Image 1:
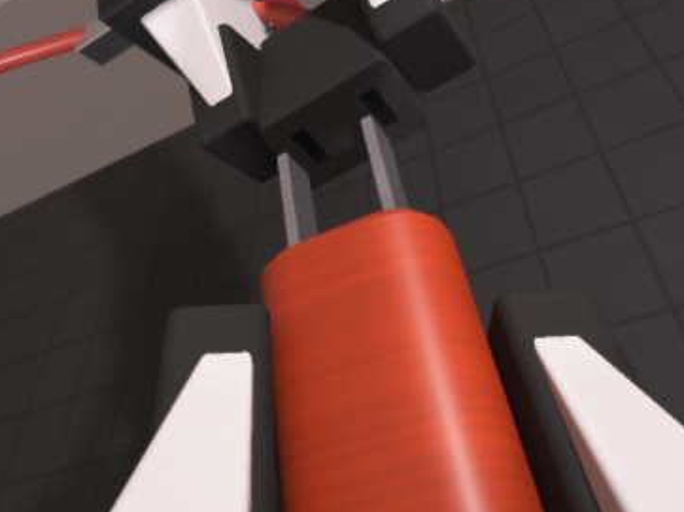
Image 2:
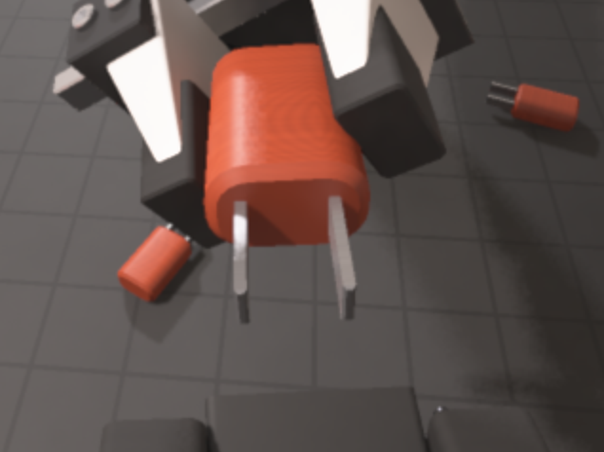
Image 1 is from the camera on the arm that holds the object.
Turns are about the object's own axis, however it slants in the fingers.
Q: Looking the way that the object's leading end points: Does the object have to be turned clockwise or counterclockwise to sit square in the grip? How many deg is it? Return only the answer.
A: clockwise, 28 degrees
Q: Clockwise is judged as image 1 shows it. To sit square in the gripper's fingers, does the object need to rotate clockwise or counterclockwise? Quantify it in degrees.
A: clockwise, 28 degrees
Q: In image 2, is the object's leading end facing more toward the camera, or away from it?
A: toward
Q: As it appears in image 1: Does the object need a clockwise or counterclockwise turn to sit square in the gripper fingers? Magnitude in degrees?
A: clockwise, 28 degrees
